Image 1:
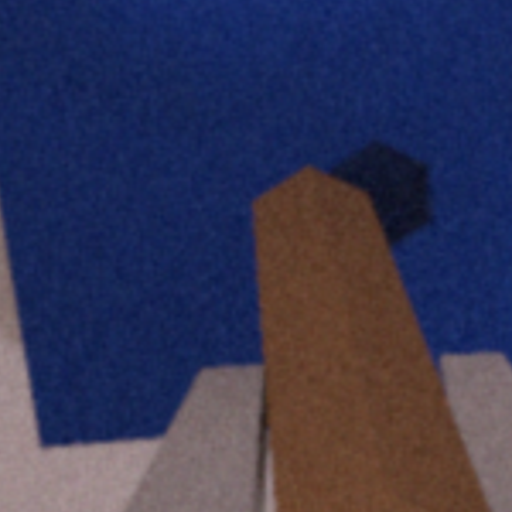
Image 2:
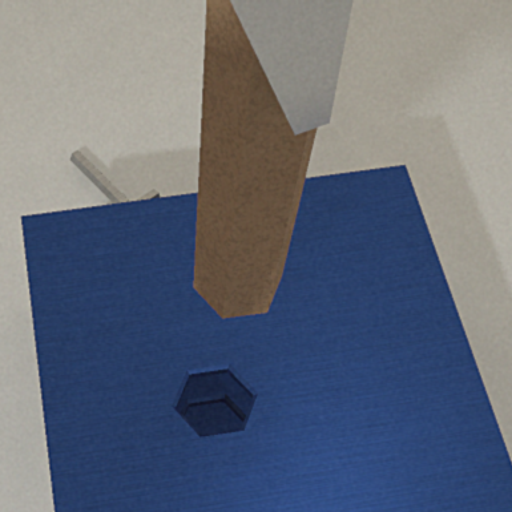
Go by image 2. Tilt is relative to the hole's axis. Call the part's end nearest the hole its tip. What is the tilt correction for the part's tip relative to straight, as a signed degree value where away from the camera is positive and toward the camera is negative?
-2°
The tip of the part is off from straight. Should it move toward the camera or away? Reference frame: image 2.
toward
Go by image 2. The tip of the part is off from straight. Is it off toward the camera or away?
away
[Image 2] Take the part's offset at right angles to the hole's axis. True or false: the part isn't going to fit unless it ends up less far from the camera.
True
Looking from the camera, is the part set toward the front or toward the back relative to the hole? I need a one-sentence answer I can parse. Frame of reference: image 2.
It is set toward the back.
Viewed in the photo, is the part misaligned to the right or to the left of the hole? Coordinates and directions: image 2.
Right
